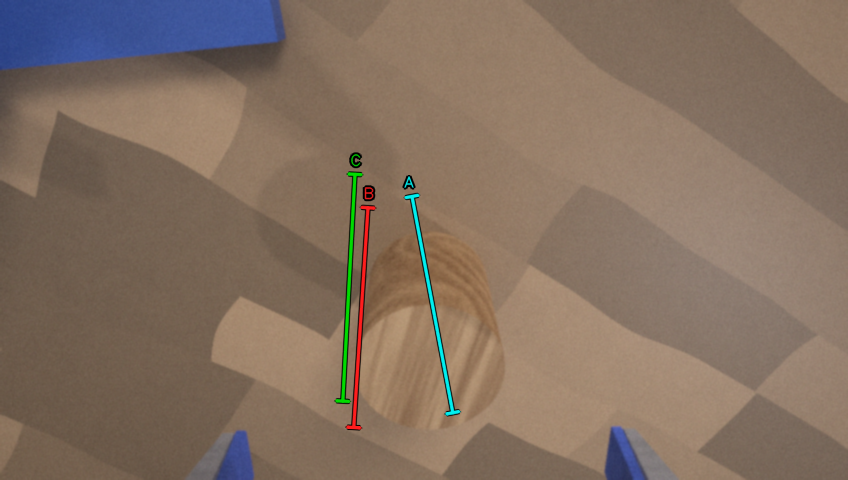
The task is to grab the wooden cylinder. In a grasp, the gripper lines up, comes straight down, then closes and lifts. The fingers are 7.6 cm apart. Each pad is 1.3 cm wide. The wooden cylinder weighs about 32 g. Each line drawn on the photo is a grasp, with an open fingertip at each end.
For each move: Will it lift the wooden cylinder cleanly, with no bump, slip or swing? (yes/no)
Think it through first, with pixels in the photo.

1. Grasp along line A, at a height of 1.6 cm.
Open fingertips: (411, 196) and (452, 412)
Way in: clear.
The fingers overlap it by 2.9 cm from their tips.
Width at the pads: 3.7 cm
Once gripped, the pads press on it head-on.
Weight: about 32 g
Center of mass: (428, 322), 0.2 cm horizontally from the middle of where it's gripped
The pads can hold that.
Answer: yes
